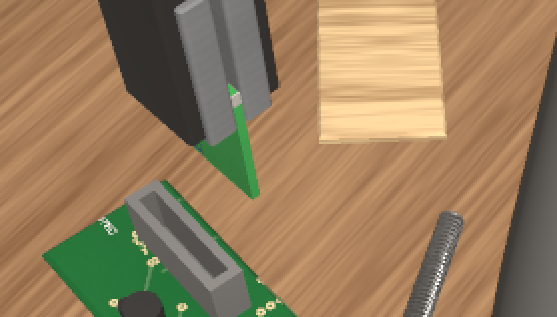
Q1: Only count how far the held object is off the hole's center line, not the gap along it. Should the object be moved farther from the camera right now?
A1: No
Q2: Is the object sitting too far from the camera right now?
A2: Yes
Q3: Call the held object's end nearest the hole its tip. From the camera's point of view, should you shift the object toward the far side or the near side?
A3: The near side
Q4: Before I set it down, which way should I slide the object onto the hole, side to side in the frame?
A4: Left
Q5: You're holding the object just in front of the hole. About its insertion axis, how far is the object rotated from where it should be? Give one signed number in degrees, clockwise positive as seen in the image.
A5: -4°
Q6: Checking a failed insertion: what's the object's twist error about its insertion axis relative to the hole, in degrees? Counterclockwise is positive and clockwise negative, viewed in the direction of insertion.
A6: 4°
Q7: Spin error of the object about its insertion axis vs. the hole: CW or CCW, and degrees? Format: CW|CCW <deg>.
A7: CCW 4
